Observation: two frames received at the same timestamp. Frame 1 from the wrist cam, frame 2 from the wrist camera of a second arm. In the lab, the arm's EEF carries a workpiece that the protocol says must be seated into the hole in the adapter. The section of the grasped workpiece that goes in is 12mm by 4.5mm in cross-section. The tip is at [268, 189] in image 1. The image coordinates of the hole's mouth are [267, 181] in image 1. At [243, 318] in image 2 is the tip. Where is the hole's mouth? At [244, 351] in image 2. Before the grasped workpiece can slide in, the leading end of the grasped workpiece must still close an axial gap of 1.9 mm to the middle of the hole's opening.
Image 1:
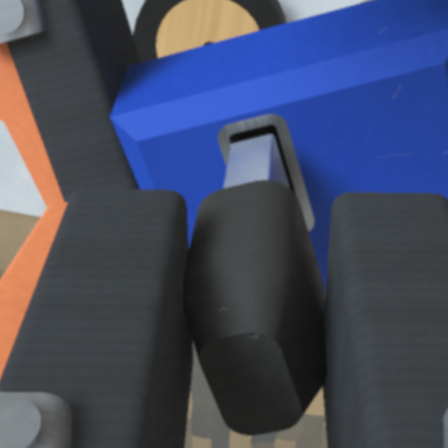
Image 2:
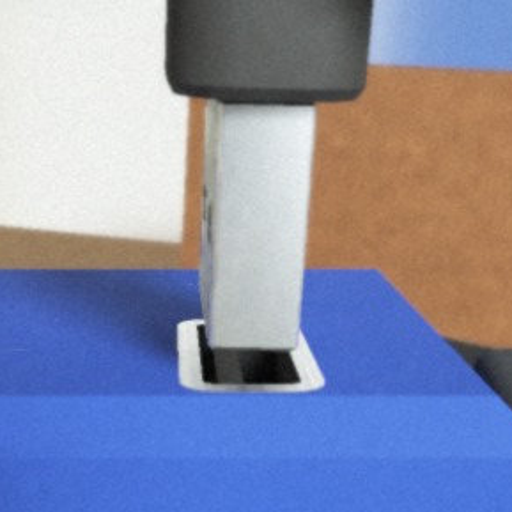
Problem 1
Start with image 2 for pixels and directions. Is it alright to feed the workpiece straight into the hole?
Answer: No. Swing the workpiece's tail end 2.6 degrees further from the camera, pivoting on its tip. Then guide it straight in.
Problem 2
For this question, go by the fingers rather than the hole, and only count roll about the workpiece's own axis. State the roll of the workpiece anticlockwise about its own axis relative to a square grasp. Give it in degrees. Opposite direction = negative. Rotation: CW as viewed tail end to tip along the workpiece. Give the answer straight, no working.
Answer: 17.0
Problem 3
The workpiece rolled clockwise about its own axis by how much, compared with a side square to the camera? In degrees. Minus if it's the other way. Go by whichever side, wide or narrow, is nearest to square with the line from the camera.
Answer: -5.3
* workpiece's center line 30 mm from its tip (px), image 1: [251, 385]
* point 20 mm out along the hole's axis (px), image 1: [267, 298]
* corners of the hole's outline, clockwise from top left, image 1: [227, 134], [275, 123], [304, 224], [260, 234]
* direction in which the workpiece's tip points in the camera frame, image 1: [0.05, -0.56, 0.83]
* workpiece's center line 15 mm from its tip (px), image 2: [260, 25]
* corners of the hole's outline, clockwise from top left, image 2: [196, 324], [278, 324], [302, 385], [202, 385]
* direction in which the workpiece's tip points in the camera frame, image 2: [-0.03, 0.93, 0.37]
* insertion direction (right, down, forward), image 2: [0.00, 0.94, 0.33]
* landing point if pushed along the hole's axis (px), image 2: [243, 352]
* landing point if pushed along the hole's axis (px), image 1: [268, 180]
